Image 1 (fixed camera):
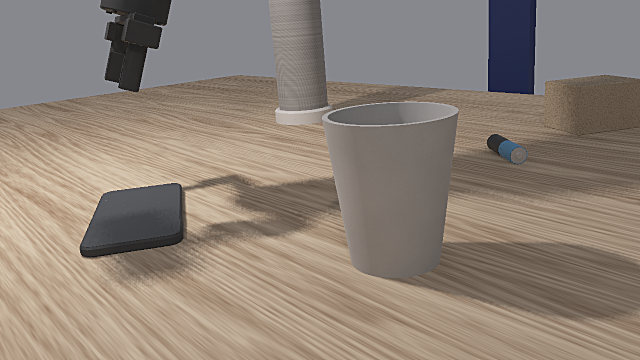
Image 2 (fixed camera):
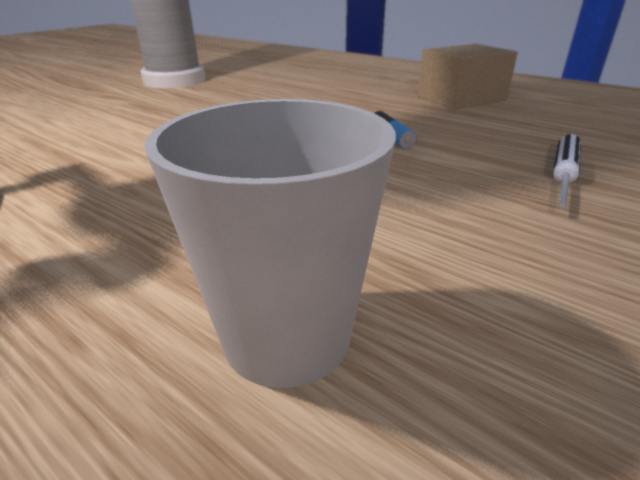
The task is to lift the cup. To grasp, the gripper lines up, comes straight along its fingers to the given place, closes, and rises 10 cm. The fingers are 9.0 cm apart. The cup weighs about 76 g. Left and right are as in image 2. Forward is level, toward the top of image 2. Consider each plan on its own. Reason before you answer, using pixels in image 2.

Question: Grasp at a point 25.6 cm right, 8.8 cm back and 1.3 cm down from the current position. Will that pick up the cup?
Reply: Open fingertips: [242, 94] and [399, 154]
Their height above the table: 9.9 cm
Way in: clear.
The fingers overlap it by 0.1 cm from their tips.
They meet a corner or a slope.
That's too steep for friction to hold.
Answer: No.

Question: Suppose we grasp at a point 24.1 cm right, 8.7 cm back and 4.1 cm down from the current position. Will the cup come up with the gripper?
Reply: Open fingertips: [215, 154] and [344, 232]
Their height above the table: 7.2 cm
Way in: a finger hits the cup at [387, 146].
Answer: No
